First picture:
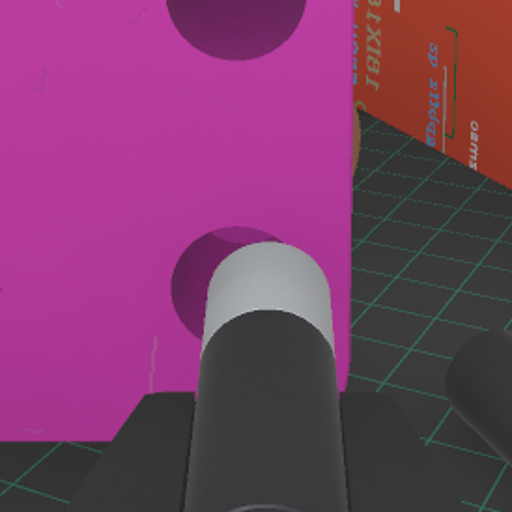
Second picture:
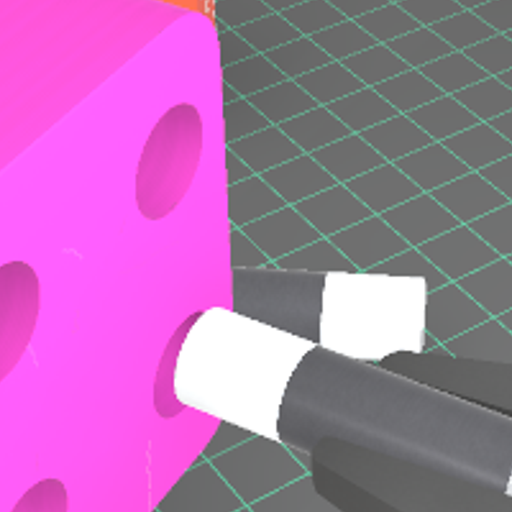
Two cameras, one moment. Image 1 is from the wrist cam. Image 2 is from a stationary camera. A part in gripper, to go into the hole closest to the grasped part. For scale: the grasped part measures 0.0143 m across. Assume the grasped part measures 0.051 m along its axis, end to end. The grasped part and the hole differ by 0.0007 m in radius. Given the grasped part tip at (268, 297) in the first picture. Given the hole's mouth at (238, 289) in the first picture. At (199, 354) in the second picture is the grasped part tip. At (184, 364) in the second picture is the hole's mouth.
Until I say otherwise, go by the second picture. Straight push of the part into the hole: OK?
No. Shift the part 2 mm down in the image and 3 mm toward the camera. Then guide it straight in.
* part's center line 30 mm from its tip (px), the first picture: (267, 444)
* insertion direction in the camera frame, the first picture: [0.00, -0.21, 0.98]
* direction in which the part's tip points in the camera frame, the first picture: [0.00, -0.21, 0.98]
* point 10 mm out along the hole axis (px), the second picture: (245, 388)
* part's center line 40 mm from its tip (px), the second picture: (454, 454)
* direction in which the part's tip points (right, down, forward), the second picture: [-0.88, -0.28, 0.38]
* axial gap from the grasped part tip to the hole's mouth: 0 mm
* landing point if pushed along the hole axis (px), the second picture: (198, 354)
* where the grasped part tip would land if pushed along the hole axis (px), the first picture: (268, 296)
